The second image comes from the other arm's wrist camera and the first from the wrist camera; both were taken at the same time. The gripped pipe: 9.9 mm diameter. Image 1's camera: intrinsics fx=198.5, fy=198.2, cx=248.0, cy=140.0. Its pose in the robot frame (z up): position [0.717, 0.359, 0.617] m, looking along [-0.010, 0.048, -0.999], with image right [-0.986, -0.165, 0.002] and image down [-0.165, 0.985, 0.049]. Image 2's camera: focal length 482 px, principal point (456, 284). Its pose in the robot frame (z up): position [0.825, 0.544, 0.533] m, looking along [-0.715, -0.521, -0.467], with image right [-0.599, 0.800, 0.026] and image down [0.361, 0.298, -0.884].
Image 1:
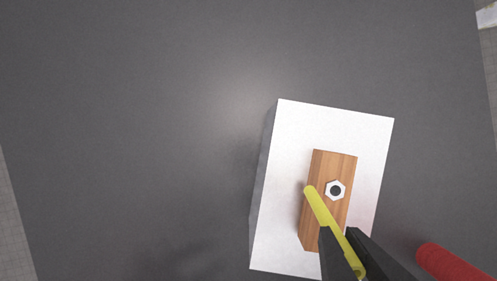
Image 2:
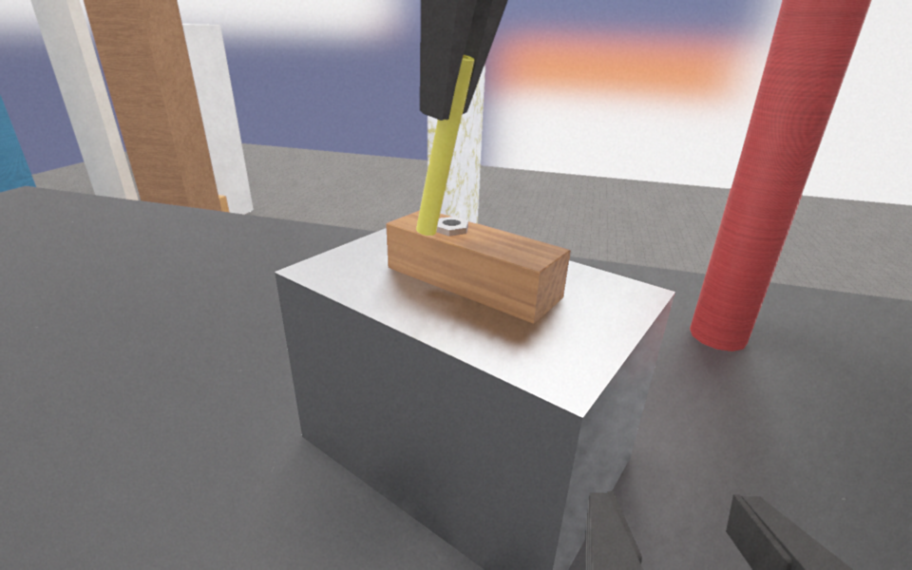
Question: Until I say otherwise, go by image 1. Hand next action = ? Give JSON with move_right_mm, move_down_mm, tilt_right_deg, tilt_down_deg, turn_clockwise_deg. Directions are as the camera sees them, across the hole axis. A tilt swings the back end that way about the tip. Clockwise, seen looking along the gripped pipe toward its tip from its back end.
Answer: {"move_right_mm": 24.3, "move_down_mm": 1.3, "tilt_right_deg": 1, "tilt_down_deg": -13, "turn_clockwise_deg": 0}

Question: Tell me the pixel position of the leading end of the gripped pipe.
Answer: (309, 190)

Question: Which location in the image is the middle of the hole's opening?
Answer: (335, 190)

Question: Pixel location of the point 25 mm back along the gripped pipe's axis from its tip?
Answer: (318, 207)

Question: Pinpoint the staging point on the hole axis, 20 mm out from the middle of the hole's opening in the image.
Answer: (346, 198)

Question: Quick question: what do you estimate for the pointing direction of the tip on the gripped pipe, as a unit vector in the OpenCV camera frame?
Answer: [0.01, -0.27, 0.96]

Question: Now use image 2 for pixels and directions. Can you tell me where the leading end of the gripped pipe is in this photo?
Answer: (426, 230)

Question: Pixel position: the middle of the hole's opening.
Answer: (451, 222)

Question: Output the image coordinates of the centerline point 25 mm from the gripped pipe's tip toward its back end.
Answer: (436, 183)

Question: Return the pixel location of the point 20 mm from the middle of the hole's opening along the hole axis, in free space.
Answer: (452, 185)

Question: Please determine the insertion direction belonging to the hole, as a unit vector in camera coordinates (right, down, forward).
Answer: [-0.03, 0.88, 0.47]

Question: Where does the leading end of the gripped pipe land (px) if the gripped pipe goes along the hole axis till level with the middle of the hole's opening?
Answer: (426, 237)

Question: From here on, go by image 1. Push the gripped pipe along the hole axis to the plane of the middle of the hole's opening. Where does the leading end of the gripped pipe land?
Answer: (308, 189)
